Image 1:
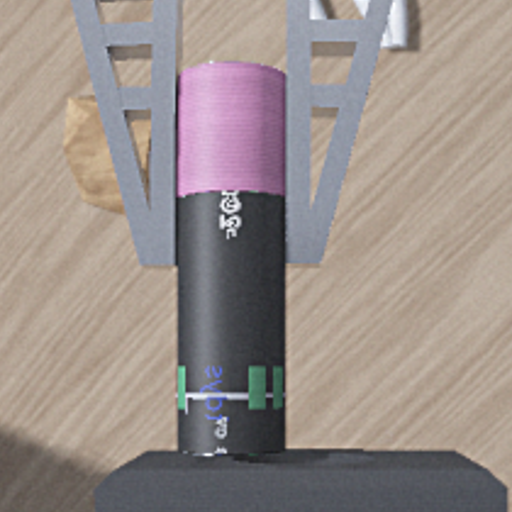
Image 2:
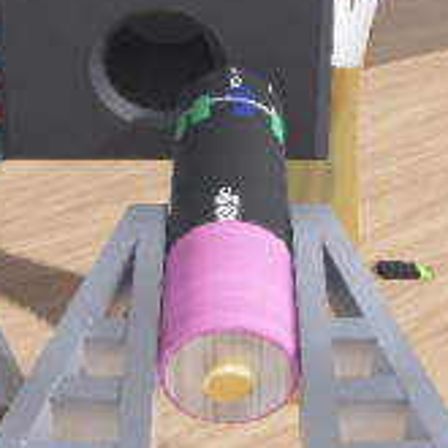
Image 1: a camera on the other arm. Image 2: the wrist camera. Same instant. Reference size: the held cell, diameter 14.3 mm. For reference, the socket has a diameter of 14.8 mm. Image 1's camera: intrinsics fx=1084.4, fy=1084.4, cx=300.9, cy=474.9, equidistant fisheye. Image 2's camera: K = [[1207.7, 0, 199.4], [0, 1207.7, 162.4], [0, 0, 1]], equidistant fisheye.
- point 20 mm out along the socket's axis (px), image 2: (150, 155)

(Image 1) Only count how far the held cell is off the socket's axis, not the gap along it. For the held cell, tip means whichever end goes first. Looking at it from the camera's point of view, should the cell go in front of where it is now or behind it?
front
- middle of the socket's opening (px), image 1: (303, 457)
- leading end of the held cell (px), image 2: (229, 114)
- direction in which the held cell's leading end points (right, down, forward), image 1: [0.00, 0.99, 0.10]
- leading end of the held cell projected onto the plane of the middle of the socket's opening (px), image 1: (231, 453)
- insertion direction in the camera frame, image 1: [0.00, 0.99, 0.10]

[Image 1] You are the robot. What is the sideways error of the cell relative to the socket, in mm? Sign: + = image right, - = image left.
-9.1 mm
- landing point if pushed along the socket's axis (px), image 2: (229, 113)
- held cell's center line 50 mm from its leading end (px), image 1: (232, 74)
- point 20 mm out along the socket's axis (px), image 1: (303, 296)
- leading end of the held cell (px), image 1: (231, 452)
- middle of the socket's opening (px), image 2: (158, 69)
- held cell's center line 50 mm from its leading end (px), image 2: (228, 378)
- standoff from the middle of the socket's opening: 0.2 mm

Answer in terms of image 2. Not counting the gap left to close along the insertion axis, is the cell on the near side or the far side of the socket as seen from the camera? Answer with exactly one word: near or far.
far
